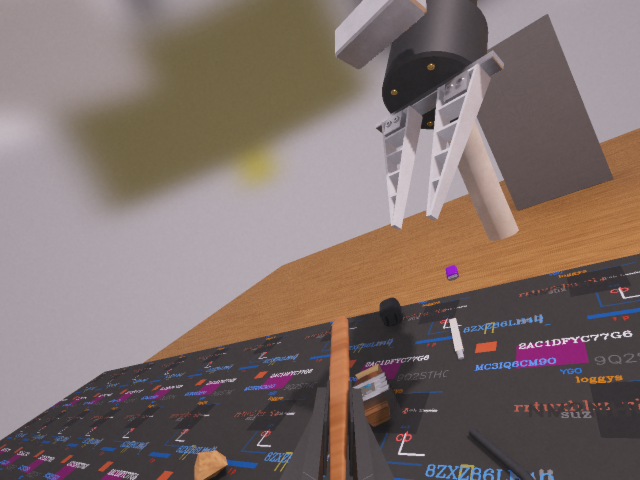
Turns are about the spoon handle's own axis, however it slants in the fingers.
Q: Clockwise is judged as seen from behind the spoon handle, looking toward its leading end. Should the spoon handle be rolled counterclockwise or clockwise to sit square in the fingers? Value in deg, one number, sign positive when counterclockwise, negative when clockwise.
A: -27.8
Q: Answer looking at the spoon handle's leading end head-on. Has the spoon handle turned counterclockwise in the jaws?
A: no
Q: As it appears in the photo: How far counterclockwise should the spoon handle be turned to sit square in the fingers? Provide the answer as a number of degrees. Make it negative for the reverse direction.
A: -27.8
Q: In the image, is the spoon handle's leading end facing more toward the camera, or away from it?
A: away
